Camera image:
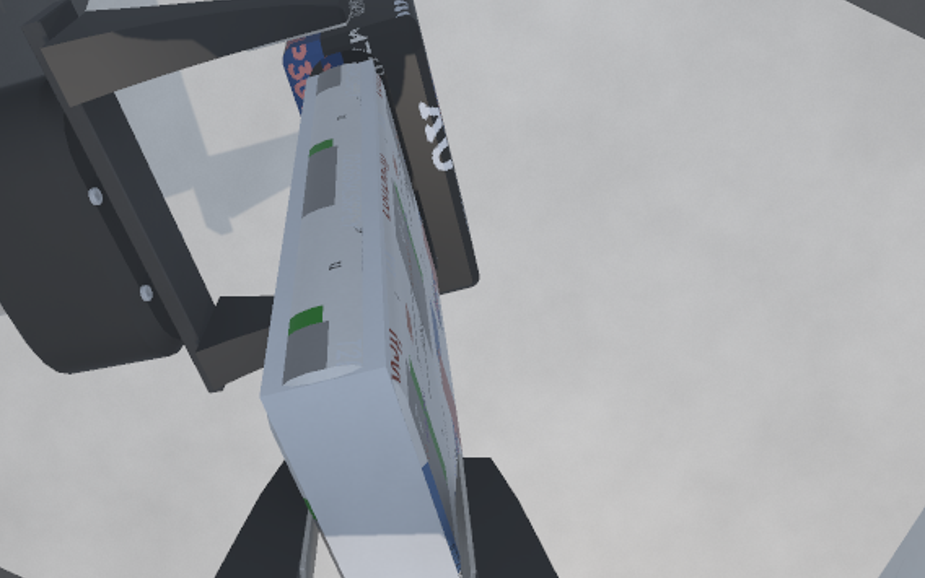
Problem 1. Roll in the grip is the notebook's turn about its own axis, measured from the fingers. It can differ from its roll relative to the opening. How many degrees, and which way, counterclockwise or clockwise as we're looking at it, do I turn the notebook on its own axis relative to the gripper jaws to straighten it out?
16 degrees clockwise

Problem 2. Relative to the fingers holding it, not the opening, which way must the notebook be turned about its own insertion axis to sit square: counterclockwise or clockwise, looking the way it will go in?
Clockwise

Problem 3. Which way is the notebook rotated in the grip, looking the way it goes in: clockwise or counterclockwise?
counterclockwise
